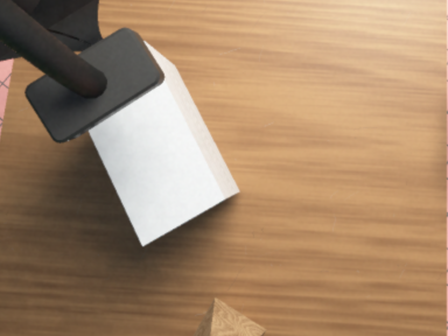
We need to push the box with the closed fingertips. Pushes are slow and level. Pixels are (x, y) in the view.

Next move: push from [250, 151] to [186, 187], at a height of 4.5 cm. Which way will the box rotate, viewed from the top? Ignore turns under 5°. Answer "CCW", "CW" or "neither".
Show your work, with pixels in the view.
In the view, it goes mostly left.
The center of mass is at [161, 142].
The push's line passes below the center of mass.
Pushing left, below the center of mass, turns it clockwise.
Answer: CW
